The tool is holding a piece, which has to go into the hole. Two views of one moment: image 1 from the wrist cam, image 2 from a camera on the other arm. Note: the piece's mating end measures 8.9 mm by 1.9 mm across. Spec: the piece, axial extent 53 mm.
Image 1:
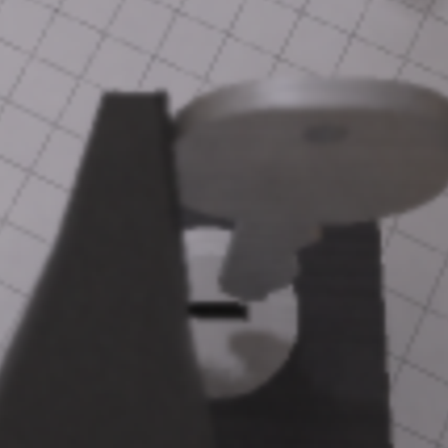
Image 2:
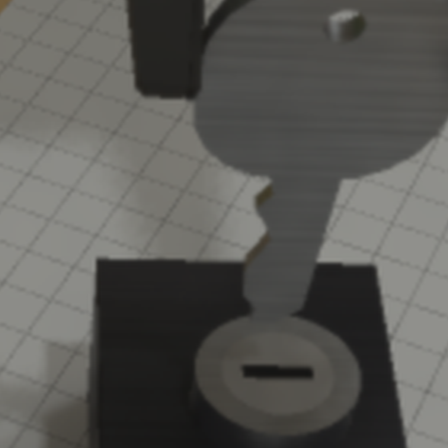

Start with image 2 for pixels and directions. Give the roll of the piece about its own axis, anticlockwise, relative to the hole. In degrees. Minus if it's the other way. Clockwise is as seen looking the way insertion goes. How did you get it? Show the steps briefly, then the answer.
Across its tip, its midline runs from [251, 316] to [272, 316]
Matched to the hole, that would run from [251, 316] to [272, 316]
So it's rolled about 0°
Final answer: 0
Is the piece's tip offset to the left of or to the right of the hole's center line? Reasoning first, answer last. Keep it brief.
Tip at [261, 316], hole at [277, 372]
Gap along the axis ≈ 10.6 mm
Pushed straight in, it lands at [250, 375]
Its miss has a component of 26.3 px to the left
Scale that way ≈ 7.61 px/mm
Offset = 26.3 / 7.61 = 3.5 mm
Final answer: left
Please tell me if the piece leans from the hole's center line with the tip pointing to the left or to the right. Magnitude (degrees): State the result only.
left, 3°
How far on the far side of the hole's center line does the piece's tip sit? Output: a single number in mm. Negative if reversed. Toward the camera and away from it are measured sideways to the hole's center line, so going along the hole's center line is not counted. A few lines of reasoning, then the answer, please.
Tip at [261, 316], hole at [277, 372]
Gap along the axis ≈ 10.6 mm
Pushed straight in, it lands at [250, 375]
Its miss has a component of 7.4 px nearer to the camera
Scale that way ≈ 5.47 px/mm
Offset = 7.4 / 5.47 = 1.4 mm
Final answer: -1.4
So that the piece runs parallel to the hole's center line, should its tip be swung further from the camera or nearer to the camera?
nearer
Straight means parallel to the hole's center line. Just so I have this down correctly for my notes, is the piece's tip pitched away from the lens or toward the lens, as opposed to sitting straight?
Away
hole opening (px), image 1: [212, 310]
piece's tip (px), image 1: [253, 293]
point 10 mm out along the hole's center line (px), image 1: [221, 297]
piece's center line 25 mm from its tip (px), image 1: [284, 216]
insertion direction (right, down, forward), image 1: [0.09, 0.33, 0.94]
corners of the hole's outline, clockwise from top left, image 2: [241, 365], [312, 366], [313, 379], [242, 378]
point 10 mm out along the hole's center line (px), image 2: [289, 317]
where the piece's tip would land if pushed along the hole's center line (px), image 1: [240, 307]
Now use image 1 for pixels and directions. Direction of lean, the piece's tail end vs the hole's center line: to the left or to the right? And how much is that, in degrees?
0°
